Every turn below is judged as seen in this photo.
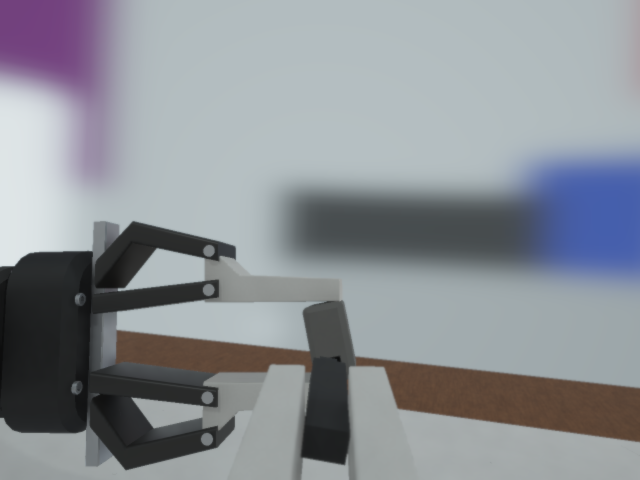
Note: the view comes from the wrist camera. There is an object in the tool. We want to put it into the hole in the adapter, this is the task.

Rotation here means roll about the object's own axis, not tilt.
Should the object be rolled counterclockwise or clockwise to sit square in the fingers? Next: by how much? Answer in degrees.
counterclockwise, 9°
